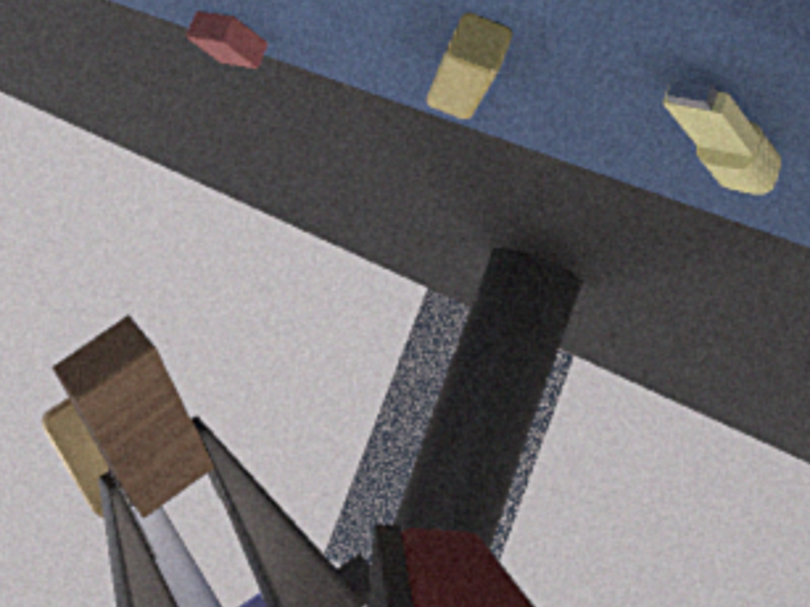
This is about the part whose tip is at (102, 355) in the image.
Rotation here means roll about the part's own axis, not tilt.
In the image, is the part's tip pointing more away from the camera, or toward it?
Toward

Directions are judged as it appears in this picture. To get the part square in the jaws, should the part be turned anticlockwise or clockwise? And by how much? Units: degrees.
Clockwise, 2 deg
